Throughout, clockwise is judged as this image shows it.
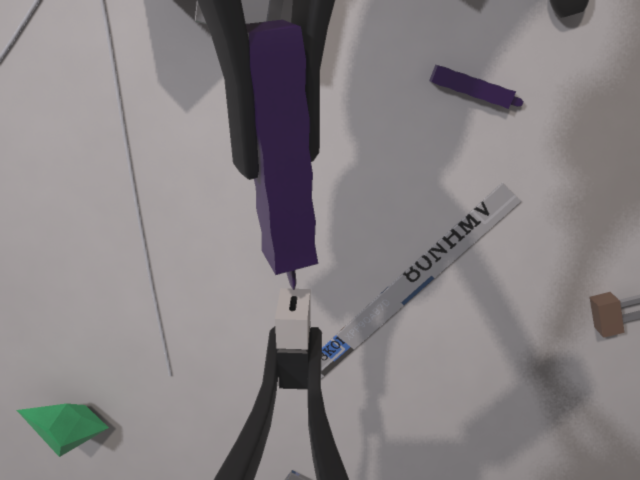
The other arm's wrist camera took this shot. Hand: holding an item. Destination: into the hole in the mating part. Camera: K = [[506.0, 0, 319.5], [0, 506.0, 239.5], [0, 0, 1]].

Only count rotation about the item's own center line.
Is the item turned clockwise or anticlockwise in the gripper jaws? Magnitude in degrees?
13° clockwise

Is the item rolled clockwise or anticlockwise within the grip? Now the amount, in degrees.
13° clockwise
